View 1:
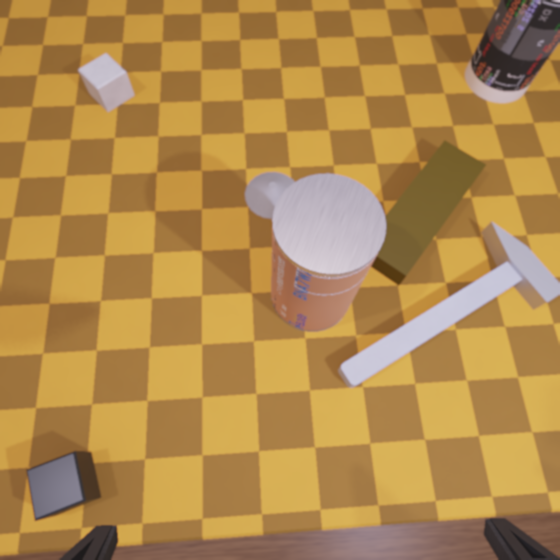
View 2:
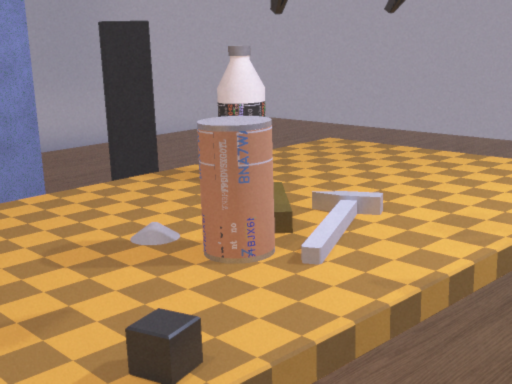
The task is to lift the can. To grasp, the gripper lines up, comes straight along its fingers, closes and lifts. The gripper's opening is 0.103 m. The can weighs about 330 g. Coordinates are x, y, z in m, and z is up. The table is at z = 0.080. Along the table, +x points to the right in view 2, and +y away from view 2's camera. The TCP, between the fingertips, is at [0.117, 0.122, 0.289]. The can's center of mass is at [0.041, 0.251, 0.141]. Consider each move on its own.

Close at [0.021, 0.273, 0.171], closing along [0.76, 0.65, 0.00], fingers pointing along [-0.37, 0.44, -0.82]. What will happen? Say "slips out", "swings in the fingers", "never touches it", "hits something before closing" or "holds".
holds

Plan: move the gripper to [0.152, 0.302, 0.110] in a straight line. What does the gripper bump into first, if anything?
Nothing

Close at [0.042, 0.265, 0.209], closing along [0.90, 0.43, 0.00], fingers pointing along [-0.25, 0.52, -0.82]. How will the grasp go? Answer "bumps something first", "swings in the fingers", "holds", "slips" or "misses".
misses

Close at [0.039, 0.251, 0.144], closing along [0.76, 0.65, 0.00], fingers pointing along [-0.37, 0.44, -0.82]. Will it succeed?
Yes

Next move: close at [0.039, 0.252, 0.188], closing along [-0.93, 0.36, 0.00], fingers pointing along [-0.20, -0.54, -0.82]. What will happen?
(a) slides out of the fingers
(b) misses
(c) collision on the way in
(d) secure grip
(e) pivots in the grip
d

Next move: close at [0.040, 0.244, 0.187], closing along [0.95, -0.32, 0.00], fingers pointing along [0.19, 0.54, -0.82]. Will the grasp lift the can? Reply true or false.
true

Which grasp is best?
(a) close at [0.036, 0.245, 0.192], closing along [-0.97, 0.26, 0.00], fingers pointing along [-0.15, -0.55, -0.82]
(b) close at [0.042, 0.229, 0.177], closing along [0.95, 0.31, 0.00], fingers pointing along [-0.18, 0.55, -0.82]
(a)
